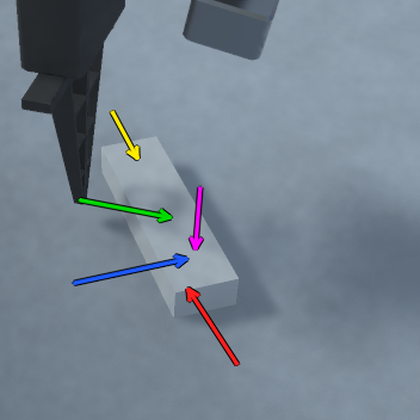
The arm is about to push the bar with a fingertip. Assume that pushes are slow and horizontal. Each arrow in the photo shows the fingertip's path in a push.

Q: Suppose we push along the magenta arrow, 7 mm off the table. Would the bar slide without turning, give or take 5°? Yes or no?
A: No

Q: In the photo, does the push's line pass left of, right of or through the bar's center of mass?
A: Right of it

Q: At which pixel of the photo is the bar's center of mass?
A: (164, 220)

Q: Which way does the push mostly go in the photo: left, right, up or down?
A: down

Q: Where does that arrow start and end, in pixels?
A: From (200, 188) to (195, 248)
